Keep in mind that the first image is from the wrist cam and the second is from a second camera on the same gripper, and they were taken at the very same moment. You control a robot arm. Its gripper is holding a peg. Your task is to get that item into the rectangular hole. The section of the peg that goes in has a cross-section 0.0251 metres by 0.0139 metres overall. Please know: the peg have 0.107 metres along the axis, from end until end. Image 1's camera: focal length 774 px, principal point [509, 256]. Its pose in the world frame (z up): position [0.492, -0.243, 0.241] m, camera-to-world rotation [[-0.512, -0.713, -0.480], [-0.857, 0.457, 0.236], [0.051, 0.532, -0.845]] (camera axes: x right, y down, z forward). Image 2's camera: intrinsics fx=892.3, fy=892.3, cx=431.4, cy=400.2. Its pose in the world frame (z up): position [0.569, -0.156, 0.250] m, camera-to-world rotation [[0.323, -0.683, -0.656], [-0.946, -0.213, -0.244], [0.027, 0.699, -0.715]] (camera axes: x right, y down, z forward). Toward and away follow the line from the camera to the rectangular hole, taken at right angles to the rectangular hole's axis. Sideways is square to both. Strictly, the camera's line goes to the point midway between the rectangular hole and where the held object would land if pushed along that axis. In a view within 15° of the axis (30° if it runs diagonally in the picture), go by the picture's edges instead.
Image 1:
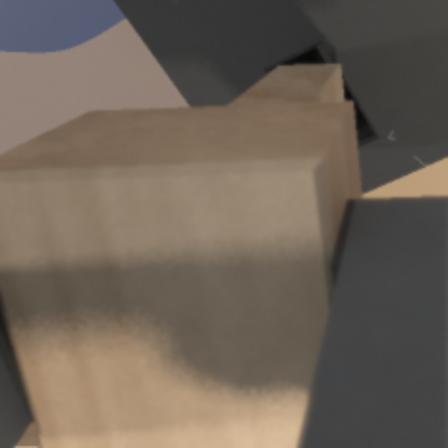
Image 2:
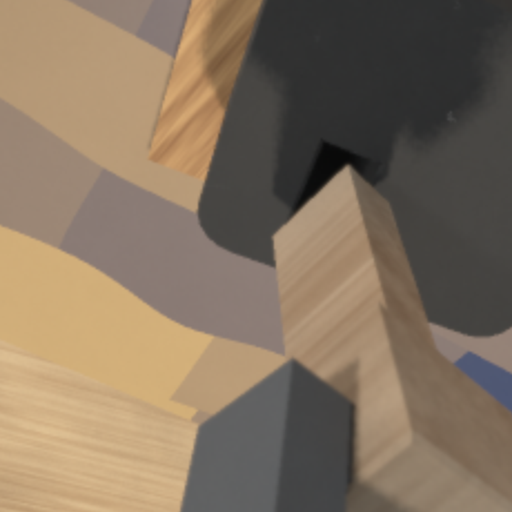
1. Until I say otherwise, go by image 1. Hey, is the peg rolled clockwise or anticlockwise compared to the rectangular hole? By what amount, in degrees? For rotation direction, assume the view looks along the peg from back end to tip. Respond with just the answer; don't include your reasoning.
23.8 deg clockwise

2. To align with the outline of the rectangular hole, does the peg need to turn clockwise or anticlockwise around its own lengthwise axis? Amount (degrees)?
23.8 deg anticlockwise
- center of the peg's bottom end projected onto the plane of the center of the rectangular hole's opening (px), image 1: [322, 103]
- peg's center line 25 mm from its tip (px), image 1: [298, 144]
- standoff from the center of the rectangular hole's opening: 10 mm
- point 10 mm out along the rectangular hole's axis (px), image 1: [316, 119]
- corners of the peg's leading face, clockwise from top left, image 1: [279, 65], [340, 63], [351, 169], [292, 171]
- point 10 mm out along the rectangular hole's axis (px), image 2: [330, 220]

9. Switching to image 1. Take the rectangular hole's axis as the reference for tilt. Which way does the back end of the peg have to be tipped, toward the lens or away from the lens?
Away from the lens
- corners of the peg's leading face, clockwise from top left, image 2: [272, 236], [347, 164], [388, 202], [315, 270]
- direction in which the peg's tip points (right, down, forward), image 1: [-0.09, -0.37, 0.92]
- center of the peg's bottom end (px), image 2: [331, 219]
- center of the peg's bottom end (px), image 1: [316, 119]
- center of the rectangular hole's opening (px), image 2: [332, 197]
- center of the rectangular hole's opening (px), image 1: [323, 104]

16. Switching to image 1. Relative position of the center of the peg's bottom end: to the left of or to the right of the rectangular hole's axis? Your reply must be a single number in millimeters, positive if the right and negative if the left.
0
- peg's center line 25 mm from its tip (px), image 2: [342, 273]
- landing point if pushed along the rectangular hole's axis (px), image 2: [333, 196]
